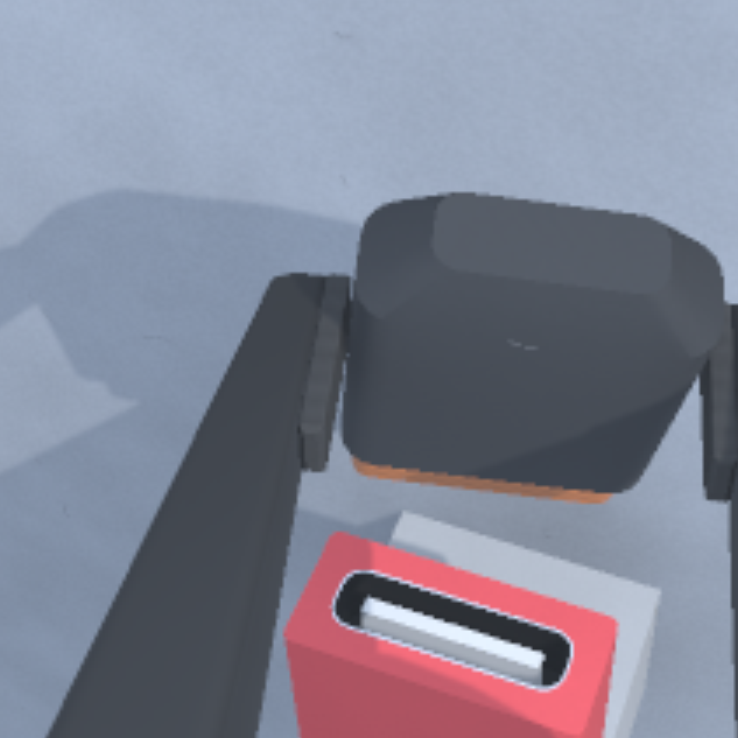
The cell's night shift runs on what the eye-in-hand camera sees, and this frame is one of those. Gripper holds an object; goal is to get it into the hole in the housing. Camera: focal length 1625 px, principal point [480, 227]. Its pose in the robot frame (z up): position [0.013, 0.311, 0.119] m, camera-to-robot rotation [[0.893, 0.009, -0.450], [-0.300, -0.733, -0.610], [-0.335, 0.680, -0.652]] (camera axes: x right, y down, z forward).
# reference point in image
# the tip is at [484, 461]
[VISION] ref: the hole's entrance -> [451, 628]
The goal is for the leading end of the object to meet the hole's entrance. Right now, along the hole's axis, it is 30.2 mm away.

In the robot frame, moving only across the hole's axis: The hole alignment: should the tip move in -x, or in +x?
-x
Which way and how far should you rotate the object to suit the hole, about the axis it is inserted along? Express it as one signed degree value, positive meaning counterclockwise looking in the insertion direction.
-15.5°
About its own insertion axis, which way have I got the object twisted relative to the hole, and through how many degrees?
Counterclockwise, through 15.5 degrees.
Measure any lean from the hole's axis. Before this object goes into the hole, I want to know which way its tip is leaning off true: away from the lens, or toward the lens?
Away from the lens
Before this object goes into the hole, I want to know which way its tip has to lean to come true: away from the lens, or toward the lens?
Toward the lens
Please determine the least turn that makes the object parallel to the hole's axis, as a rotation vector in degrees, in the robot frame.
[-11, 4, 10]
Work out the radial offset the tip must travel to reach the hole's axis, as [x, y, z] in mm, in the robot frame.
[-2.6, 0.9, 2.6]
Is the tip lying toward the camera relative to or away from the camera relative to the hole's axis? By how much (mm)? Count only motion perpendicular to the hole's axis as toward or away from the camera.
Away, 1.6 mm
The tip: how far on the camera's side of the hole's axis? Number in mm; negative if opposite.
-1.6
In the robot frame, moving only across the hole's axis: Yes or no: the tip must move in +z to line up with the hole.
Yes
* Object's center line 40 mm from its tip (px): [541, 280]
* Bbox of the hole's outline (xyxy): [334, 574, 570, 685]
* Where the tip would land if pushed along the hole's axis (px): [481, 616]
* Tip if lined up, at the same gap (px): [450, 474]
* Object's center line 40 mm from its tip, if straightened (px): [489, 178]
